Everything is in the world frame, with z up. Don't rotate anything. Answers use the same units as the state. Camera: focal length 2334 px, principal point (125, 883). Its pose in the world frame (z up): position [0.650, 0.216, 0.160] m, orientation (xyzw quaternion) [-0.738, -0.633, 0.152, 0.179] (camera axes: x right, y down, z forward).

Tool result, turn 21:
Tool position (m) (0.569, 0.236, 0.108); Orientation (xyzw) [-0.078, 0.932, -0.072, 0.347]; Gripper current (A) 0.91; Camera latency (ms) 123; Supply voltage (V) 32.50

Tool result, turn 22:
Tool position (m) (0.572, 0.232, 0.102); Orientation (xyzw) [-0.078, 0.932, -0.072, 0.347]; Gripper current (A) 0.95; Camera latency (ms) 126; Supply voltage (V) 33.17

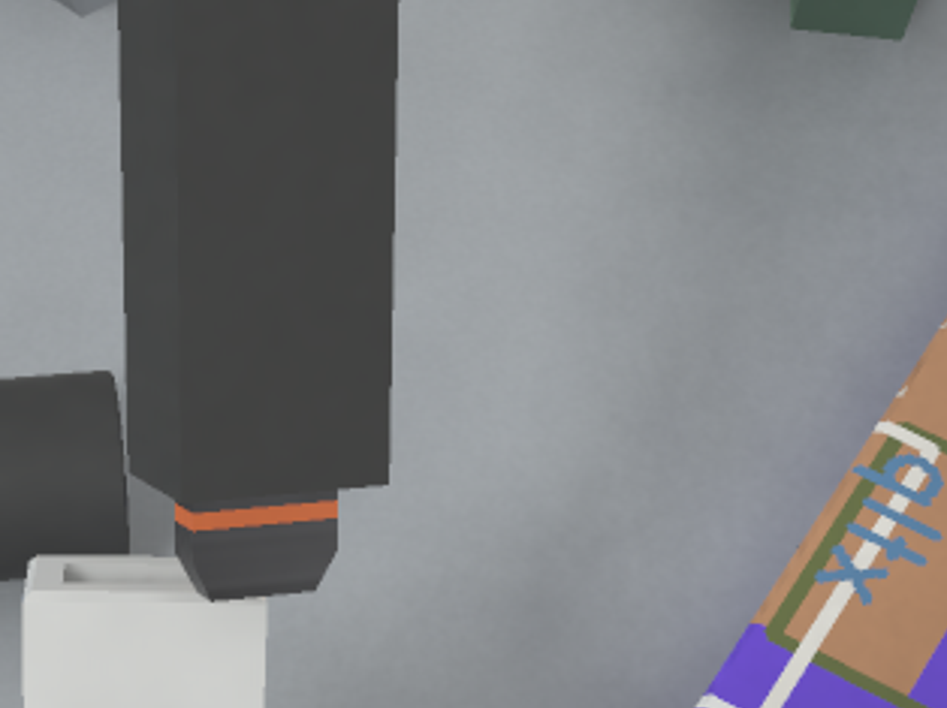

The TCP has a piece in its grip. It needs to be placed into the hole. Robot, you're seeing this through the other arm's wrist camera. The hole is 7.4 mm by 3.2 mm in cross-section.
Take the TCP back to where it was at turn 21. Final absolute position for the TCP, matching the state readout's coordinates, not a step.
(0.569, 0.236, 0.108)
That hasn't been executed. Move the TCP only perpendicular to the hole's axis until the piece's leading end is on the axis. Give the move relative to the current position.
(-0.005, -0.004, -0.004)
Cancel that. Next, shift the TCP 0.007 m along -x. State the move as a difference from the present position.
(-0.007, 0.000, 0.000)
